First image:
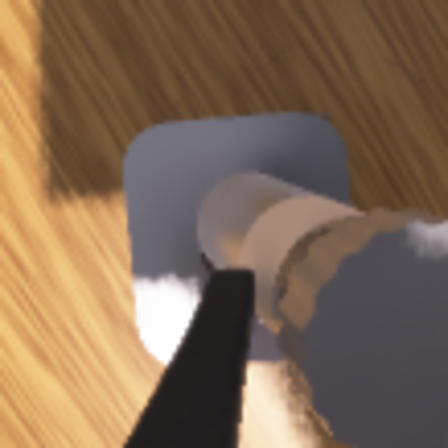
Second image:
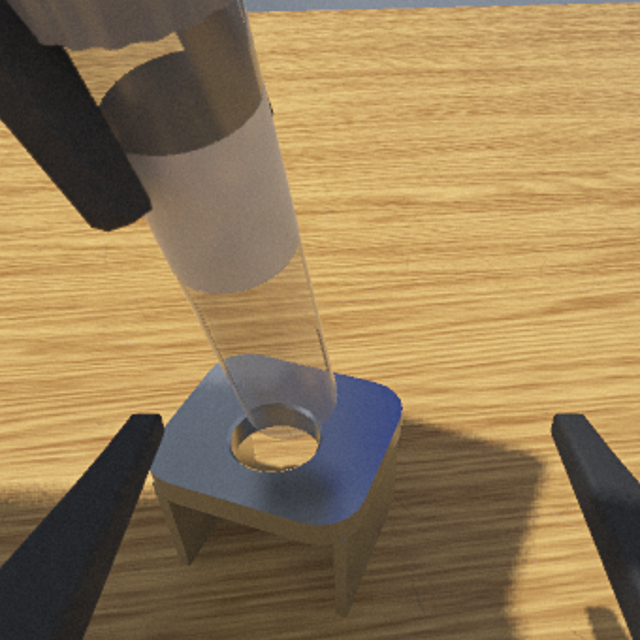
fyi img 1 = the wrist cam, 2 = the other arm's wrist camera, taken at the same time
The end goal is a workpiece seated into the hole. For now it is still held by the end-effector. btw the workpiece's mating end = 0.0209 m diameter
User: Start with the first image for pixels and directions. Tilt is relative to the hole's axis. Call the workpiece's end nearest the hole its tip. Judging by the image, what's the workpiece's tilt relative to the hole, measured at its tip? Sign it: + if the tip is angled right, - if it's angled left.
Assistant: -16.7°
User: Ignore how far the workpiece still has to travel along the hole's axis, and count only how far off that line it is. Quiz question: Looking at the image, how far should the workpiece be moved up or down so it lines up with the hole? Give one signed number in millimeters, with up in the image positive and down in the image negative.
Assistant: -6.0 mm
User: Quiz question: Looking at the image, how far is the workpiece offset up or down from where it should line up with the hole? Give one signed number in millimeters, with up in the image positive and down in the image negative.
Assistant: +6.0 mm
